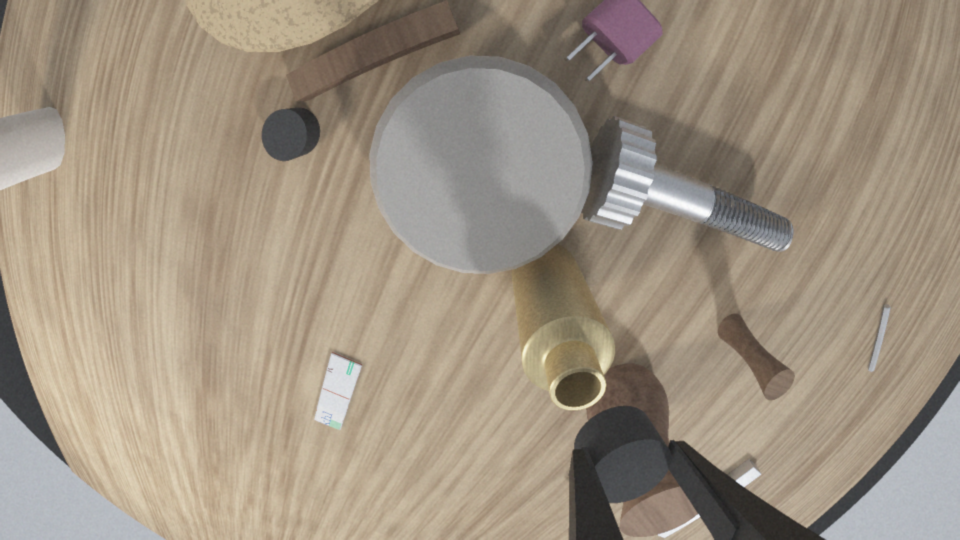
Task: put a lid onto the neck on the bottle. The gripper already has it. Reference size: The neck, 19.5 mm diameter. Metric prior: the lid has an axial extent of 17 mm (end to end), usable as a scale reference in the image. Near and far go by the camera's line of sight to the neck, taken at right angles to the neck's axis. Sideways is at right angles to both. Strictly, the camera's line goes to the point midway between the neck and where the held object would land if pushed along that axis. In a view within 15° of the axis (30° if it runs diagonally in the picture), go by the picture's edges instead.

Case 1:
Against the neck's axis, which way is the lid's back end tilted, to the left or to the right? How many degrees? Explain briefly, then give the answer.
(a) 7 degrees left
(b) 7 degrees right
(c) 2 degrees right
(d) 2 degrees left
Leading end at (612, 437)
10 mm back along its center line: (623, 458)
If it were straight, that would be at (619, 461)
The difference has a component of 3.9 px to the right
At about 3.38 px/mm, that's 3.9 / 3.38 = 1.2 mm
Its back end leans asin(1.2 / 10) = 7° that way, so its leading end points to the left
Answer: b
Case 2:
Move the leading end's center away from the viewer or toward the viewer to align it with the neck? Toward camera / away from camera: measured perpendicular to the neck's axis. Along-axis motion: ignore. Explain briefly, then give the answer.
Leading end at (612, 437), neck at (578, 390)
Gap along the axis ≈ 17.7 mm
Pushed straight on, it lands at (600, 400)
Its miss has a component of 17.1 px away from the viewer
Scale that way ≈ 2.05 px/mm
Offset = 17.1 / 2.05 = 8.3 mm
Answer: toward
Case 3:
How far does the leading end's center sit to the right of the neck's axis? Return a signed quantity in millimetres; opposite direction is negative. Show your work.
Leading end at (612, 437), neck at (578, 390)
Gap along the axis ≈ 17.7 mm
Pushed straight on, it lands at (600, 400)
Its miss has a component of 18.7 px to the right
Scale that way ≈ 2.93 px/mm
Offset = 18.7 / 2.93 = 6.4 mm
Answer: 6.4
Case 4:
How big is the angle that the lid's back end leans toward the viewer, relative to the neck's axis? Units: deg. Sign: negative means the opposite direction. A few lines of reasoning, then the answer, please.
If it were straight, the lid would be seen about 51° from end-on
It's seen about 46° from end-on
Its back end leans 51 - 46 = 5° toward the viewer, so its leading end points away from the viewer
Answer: 5
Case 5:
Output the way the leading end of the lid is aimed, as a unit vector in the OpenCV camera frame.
[-0.05, -0.28, 0.96]
